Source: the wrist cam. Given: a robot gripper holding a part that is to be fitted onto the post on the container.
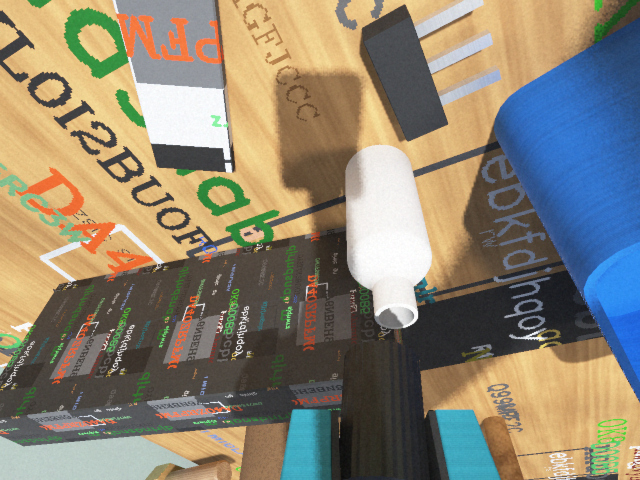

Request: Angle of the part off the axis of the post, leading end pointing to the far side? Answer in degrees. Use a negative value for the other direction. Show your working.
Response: If it were straight, the part would be seen about 61° from end-on
It's seen about 60° from end-on
Its rear end leans 61 - 60 = 1° to the near side, so its leading end points to the far side
So: 1

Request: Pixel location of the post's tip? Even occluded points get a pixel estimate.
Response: (396, 317)

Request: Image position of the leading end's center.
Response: (381, 360)

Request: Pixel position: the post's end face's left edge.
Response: (374, 318)

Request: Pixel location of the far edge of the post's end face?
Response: (397, 329)

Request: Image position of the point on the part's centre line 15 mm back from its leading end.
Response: (382, 419)

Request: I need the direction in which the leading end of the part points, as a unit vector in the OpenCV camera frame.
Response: [0.10, -0.69, 0.72]

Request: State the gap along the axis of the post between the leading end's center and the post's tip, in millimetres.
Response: 13.6

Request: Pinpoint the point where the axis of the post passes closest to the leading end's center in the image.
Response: (401, 360)

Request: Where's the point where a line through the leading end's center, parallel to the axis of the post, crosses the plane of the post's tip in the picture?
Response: (377, 317)
